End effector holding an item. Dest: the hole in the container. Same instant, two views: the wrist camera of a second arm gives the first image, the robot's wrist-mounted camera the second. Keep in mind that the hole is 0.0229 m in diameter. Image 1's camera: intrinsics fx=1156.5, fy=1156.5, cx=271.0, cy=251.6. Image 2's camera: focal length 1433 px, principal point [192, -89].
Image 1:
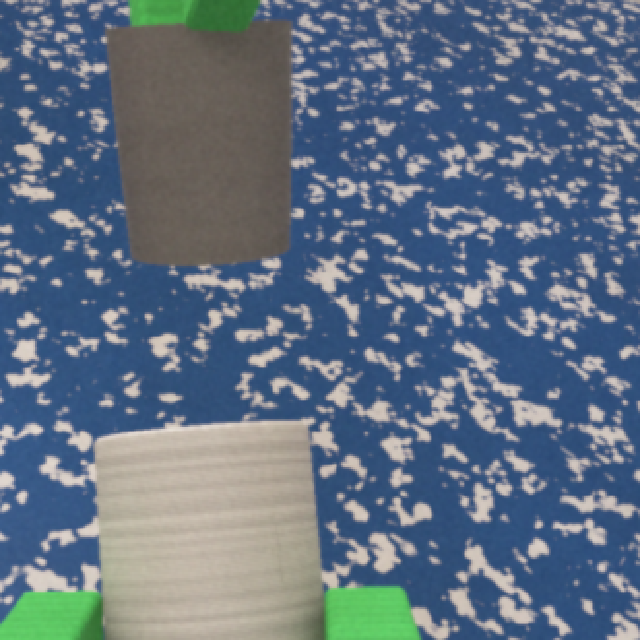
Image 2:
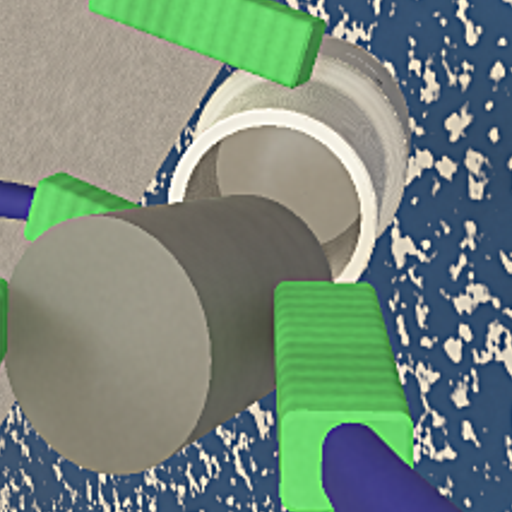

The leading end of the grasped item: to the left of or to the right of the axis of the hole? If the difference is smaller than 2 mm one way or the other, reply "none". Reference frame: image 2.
none
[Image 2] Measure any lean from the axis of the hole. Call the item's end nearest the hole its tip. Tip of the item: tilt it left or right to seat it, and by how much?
Left by 21°
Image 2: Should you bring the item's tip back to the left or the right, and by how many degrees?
The left, 21°
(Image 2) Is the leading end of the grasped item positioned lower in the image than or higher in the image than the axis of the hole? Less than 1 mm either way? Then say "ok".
lower
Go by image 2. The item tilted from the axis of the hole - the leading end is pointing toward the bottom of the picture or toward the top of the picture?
down
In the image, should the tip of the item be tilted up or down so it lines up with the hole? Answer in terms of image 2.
up
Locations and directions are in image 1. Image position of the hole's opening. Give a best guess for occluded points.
[201, 431]
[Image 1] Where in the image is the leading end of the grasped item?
[210, 251]
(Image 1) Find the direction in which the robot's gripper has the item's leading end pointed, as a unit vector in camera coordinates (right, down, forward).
[0.04, 0.99, 0.17]
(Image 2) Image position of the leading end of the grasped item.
[249, 289]
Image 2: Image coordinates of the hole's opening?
[270, 214]
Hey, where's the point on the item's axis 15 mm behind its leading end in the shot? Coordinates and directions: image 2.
[179, 315]
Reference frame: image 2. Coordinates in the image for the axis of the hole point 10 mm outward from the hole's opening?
[261, 233]
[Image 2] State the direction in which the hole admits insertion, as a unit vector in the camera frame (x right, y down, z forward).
[0.17, -0.01, 0.99]
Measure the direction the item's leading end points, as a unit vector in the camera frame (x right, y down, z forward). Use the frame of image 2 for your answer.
[0.51, 0.05, 0.86]
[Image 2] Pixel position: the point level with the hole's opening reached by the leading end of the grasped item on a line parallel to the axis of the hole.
[273, 238]
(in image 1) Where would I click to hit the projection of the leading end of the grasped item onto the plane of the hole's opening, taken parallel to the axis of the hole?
[224, 430]
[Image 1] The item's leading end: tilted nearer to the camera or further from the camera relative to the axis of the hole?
further
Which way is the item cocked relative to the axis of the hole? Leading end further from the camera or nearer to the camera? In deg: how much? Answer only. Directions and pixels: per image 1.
21° further
